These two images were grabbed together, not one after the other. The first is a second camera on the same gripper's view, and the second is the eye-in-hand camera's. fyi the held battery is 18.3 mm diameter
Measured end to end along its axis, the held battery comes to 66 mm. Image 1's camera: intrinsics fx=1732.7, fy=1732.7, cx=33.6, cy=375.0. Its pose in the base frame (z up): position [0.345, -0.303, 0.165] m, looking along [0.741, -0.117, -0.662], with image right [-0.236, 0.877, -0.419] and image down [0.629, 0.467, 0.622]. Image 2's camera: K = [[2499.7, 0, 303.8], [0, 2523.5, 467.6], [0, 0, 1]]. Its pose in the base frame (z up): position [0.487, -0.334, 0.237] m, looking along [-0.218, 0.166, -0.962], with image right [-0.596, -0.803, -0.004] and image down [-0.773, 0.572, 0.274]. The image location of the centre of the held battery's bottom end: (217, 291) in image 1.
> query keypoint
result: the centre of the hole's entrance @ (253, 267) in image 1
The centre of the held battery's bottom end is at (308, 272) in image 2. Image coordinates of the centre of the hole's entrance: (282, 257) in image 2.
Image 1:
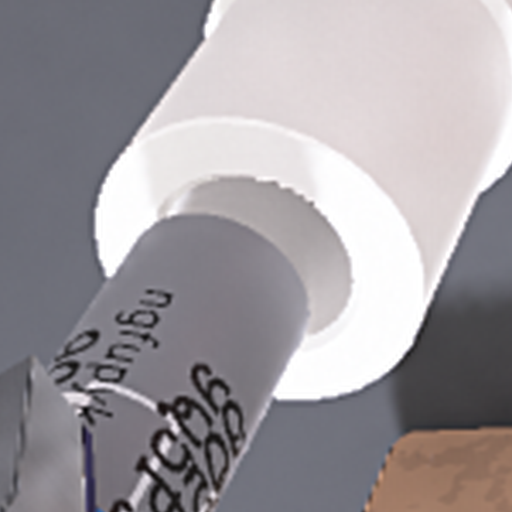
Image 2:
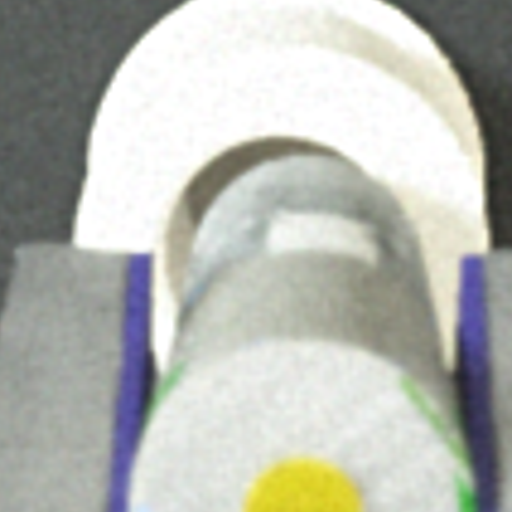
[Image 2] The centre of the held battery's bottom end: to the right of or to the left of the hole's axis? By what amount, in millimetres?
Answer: 2 mm right

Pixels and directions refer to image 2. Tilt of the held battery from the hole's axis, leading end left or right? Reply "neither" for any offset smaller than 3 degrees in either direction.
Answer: neither
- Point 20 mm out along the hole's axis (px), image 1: (177, 398)
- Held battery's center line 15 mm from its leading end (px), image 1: (156, 392)
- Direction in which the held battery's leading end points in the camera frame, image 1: [0.42, -0.62, 0.66]
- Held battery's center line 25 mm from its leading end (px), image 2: (306, 344)
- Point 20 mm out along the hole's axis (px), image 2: (279, 311)
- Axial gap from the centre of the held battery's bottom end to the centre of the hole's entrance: 7 mm
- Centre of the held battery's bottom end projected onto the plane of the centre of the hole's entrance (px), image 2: (308, 256)
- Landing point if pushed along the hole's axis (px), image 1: (241, 251)
